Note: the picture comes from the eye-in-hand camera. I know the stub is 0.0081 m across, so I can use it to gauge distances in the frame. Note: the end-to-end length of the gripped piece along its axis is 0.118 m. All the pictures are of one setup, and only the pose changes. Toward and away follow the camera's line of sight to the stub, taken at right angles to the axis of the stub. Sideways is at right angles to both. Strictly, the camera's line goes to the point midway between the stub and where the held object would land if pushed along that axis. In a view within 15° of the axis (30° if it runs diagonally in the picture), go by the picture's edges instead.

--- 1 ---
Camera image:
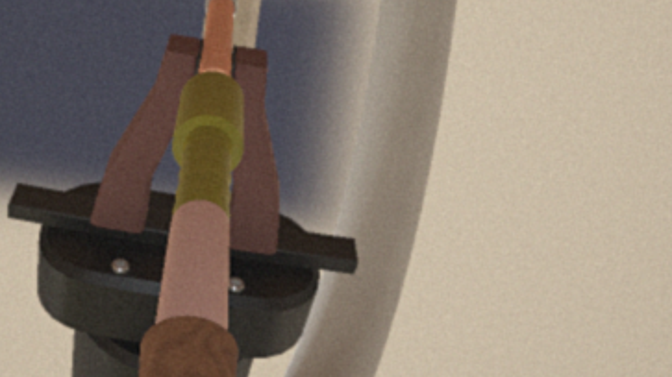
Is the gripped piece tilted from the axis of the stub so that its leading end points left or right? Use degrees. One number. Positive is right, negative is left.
0

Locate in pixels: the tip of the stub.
[213, 82]

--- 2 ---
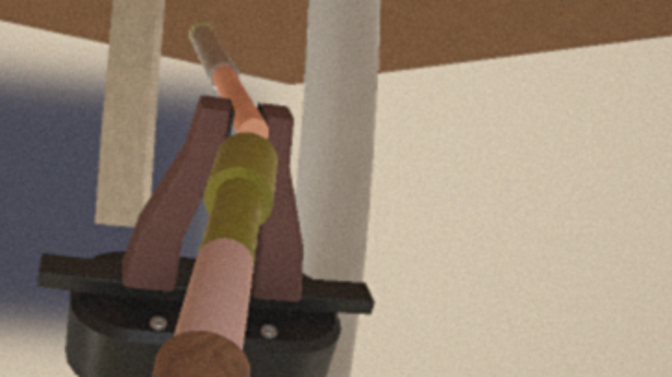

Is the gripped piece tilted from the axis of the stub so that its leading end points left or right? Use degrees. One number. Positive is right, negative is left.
+12

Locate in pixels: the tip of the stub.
[253, 133]

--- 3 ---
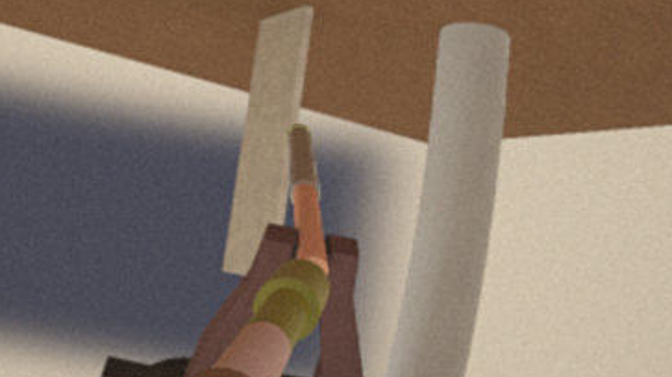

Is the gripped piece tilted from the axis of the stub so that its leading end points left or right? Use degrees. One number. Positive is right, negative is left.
+8

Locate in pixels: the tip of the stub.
[313, 270]

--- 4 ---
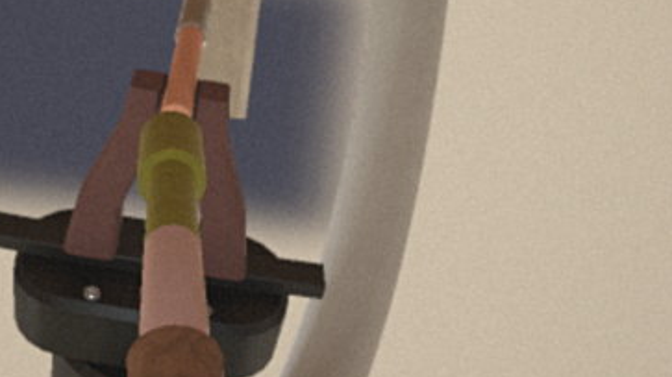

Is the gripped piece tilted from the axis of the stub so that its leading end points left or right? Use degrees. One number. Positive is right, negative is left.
-4

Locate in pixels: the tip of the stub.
[175, 118]
